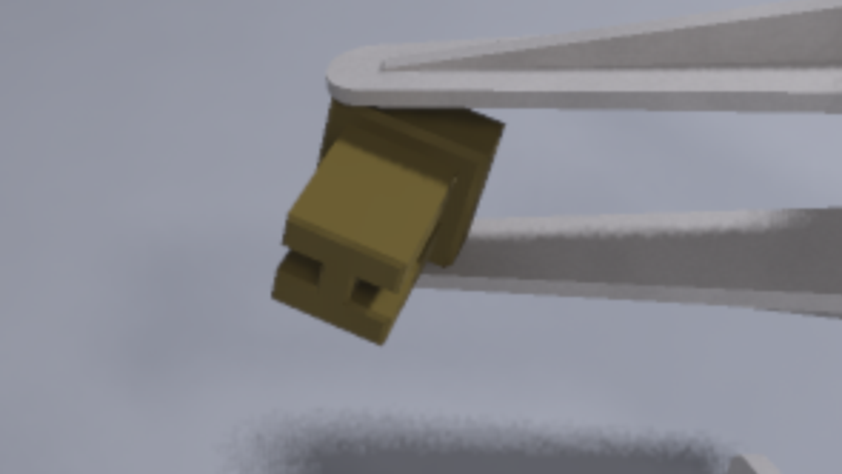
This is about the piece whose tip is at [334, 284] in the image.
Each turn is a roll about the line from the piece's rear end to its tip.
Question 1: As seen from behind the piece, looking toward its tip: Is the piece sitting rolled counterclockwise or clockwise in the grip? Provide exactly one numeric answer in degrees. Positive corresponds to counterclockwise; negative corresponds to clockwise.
20.1
